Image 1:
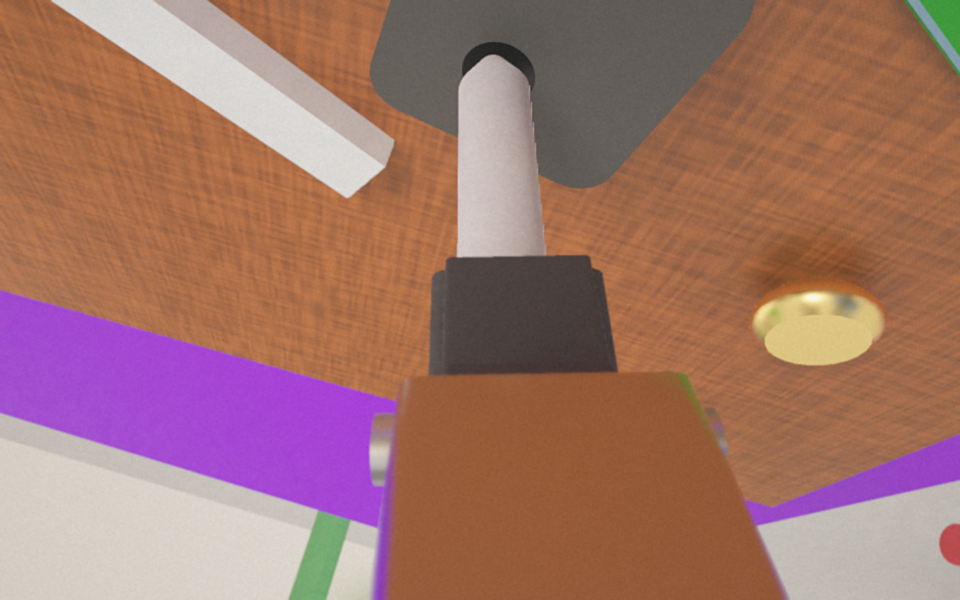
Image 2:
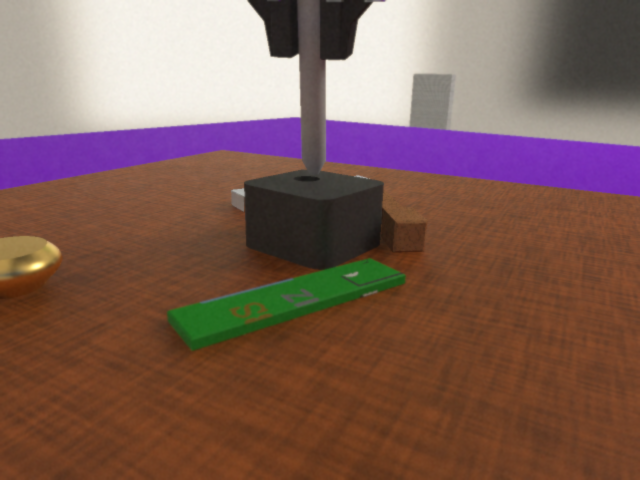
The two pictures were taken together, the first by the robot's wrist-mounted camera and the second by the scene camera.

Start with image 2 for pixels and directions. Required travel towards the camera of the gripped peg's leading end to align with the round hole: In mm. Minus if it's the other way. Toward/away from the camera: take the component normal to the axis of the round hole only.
-0.7
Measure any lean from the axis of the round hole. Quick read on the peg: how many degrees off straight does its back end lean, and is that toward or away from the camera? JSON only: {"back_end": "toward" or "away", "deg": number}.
{"back_end": "toward", "deg": 13}
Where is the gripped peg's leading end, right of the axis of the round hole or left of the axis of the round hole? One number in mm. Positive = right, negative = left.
3.6
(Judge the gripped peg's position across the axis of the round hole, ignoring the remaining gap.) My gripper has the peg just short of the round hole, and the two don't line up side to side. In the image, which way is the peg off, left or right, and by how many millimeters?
Right, 3.6 mm
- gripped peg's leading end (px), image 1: [493, 67]
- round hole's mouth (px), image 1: [498, 75]
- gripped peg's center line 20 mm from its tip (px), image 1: [496, 148]
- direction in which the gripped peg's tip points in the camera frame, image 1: [-0.02, -0.81, 0.58]
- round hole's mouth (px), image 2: [306, 178]
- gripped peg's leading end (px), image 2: [314, 173]
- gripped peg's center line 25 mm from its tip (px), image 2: [313, 122]
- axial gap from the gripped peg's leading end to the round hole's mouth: 2.9 mm
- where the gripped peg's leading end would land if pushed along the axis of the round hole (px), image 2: [314, 179]
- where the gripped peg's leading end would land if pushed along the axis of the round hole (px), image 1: [496, 56]
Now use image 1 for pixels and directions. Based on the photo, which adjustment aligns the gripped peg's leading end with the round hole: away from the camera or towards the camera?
away
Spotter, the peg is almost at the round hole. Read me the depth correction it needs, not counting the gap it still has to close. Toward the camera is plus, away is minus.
-3.4 mm
